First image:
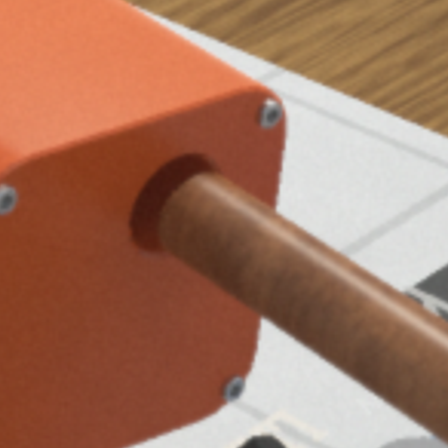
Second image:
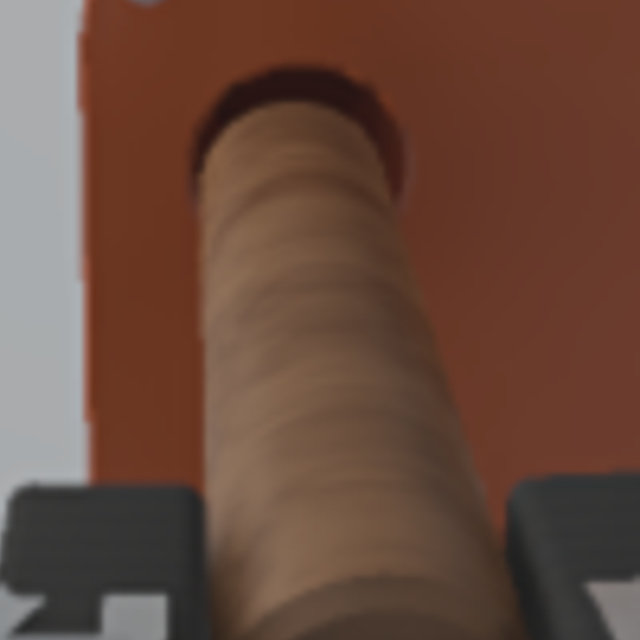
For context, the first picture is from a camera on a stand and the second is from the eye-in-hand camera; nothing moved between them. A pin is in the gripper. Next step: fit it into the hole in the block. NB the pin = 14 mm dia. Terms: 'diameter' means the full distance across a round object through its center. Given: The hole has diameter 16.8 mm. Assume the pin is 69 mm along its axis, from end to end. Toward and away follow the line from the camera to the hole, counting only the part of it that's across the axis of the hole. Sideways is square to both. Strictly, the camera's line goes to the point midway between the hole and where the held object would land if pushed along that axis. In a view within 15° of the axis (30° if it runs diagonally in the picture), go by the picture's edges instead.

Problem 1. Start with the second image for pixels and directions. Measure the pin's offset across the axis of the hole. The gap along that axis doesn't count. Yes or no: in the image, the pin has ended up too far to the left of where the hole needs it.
Yes

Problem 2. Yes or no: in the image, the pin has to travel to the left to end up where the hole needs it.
No

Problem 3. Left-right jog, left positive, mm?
-1 mm
